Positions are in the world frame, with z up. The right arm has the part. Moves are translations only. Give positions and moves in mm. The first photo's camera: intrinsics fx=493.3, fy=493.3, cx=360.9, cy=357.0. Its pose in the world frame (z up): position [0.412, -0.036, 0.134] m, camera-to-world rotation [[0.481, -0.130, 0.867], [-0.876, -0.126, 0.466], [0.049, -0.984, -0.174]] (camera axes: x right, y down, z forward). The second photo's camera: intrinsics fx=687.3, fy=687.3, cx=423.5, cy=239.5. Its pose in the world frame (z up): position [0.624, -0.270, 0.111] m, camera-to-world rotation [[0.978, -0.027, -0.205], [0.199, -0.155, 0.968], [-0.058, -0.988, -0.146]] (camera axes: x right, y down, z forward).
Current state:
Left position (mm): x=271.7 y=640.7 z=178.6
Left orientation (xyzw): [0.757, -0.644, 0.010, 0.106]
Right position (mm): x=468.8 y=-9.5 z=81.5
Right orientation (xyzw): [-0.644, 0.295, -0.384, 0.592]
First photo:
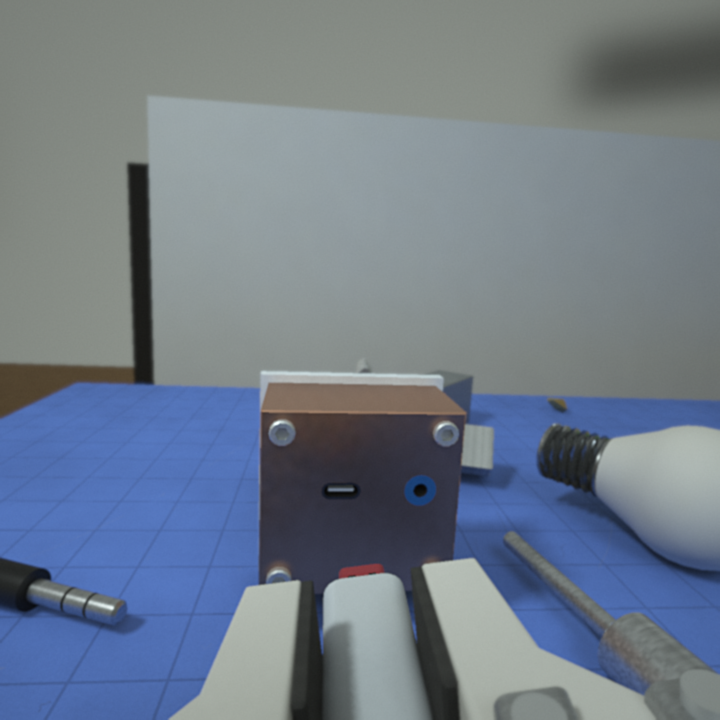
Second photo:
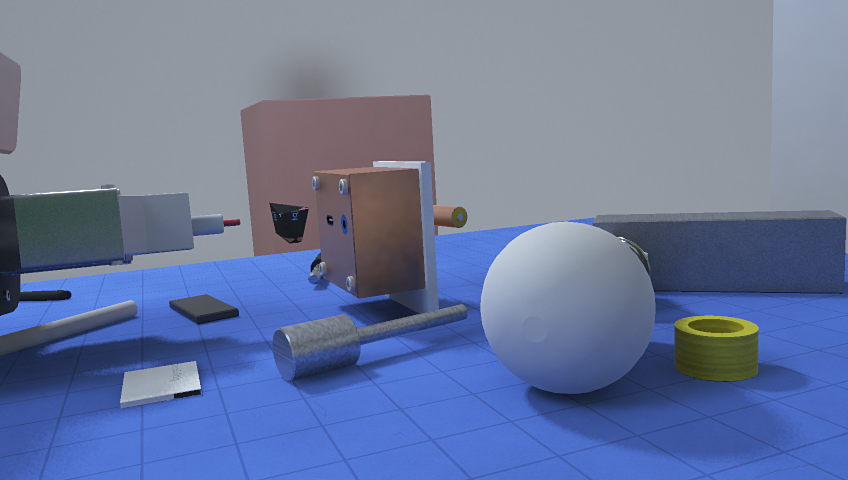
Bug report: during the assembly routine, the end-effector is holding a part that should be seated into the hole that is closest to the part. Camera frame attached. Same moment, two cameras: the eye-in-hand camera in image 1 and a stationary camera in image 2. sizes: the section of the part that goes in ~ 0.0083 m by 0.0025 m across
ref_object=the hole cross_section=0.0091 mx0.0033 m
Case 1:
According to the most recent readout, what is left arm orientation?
[0.757, -0.644, 0.010, 0.106]
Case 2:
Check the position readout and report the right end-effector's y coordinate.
-9.5 mm
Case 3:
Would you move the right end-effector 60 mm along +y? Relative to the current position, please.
x=0.0 y=60.0 z=0.0
